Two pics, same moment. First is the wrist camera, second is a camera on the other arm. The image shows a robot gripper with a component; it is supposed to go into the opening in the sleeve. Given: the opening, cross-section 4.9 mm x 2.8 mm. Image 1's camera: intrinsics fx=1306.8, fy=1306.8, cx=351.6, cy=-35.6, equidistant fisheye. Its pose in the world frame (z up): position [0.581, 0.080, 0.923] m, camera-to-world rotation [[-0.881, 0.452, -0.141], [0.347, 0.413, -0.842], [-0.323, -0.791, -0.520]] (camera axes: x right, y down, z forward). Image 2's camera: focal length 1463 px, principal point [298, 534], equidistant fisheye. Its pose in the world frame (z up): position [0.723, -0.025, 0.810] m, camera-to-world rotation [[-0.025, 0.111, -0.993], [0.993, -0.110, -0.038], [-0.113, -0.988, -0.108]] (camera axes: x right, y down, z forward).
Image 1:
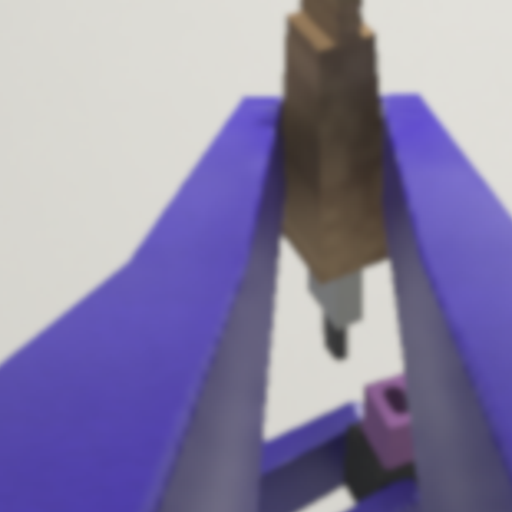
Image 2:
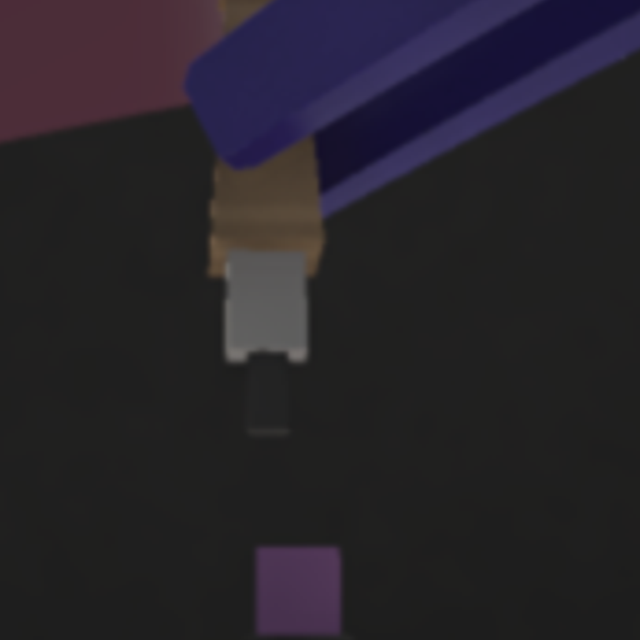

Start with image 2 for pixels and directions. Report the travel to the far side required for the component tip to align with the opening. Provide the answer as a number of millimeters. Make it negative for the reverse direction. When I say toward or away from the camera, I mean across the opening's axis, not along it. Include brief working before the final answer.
Image 2: leading end at [269, 431], opening at [298, 553]
Image 1: leading end at [336, 349], opening at [397, 399]
Let g be the gap along the axis, d the offset away from image 2's camera, and s the offset to the right in image 2
s ≈ -2.9 mm
In image 2 it looks 11.7 mm out along the axis: 0.97 g - 0.23 d = 11.7
In image 1 it looks -8.2 mm across the axis (right is positive): 0.86 d + 0.5 s = -8.2
Solving: g = 10.2 mm, d = -7.8 mm
=> 7.8

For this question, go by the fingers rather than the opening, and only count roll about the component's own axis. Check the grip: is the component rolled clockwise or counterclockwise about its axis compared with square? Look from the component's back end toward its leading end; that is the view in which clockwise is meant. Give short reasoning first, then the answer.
Across its leading end, its midline runs from [246, 431] to [291, 431]
Square in the fingers, that would run from [248, 434] to [289, 428]
So it's rolled about 27° counterclockwise
=> Counterclockwise

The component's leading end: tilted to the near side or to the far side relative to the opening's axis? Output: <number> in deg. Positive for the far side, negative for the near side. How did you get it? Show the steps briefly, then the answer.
Leading end at [269, 431]
20 mm back along its center line: [264, 240]
If it were straight, that would be at [270, 243]
The difference has a component of 3.1 px to the near side
At about 4.26 px/mm, that's 3.1 / 4.26 = 0.7 mm
Its back end leans asin(0.7 / 20) = 2° that way, so its leading end points to the far side
=> 2

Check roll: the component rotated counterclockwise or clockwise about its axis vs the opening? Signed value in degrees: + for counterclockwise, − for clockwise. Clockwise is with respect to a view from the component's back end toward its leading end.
5

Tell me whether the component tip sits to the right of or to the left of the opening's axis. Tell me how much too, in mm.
2.9 mm left

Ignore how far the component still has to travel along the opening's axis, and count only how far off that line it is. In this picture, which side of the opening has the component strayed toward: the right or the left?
It has strayed toward the left.
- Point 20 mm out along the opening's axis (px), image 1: [408, 293]
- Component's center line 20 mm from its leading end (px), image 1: [333, 231]
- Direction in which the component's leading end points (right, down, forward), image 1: [0.00, 0.86, 0.51]
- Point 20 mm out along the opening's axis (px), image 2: [298, 365]
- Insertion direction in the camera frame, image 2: [0.00, 0.97, -0.24]
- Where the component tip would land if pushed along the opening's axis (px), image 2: [268, 534]
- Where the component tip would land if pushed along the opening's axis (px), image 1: [333, 401]

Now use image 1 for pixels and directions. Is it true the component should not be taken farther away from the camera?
No

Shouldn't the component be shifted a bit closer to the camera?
No
